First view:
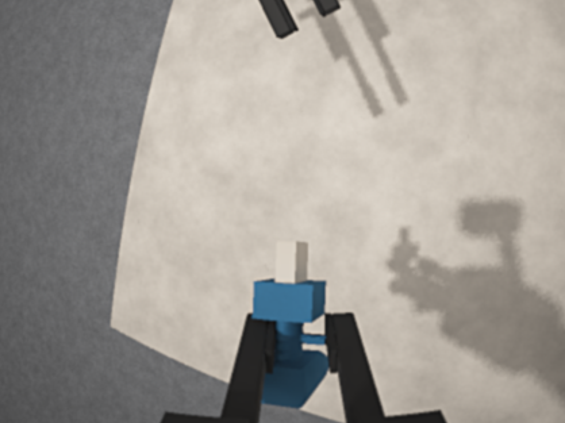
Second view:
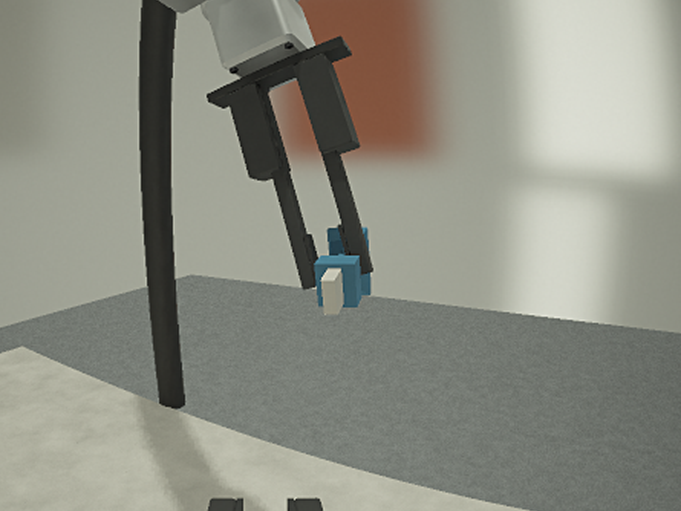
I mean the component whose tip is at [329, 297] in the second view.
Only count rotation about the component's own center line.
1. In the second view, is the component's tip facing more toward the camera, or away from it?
Toward
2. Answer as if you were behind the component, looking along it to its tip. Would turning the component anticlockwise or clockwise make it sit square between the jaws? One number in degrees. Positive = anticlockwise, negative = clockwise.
-15
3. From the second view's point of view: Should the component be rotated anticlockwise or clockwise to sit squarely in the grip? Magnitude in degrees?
Anticlockwise, 15°
